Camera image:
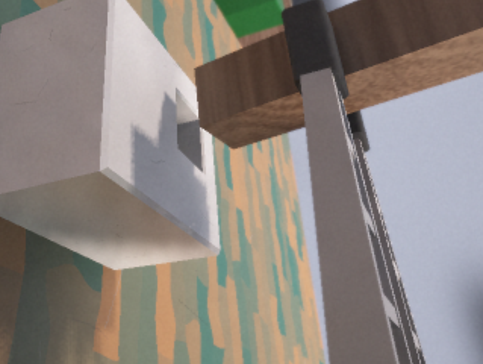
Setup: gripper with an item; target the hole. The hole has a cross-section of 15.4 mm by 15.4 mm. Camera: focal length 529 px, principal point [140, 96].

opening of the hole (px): [191, 131]
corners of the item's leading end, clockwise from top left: [194, 68], [226, 94], [233, 149], [199, 126]
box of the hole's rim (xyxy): [176, 89, 205, 172]
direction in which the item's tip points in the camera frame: [-0.80, 0.33, 0.50]
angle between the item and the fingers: 91 degrees
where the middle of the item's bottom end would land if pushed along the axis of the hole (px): [179, 118]
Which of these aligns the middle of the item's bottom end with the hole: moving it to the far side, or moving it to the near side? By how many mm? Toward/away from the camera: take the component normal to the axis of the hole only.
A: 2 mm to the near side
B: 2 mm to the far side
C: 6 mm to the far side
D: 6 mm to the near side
C
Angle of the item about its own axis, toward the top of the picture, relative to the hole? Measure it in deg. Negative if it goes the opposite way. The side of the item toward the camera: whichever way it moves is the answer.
-3
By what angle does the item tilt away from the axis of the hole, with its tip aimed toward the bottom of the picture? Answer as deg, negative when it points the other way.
5
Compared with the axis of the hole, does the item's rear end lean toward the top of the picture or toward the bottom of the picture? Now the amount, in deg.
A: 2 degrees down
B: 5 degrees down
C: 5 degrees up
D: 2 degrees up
C
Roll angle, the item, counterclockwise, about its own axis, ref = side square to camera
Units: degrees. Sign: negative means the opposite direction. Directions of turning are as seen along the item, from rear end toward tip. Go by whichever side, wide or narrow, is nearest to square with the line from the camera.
-32
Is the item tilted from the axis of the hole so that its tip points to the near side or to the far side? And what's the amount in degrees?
7 degrees to the far side
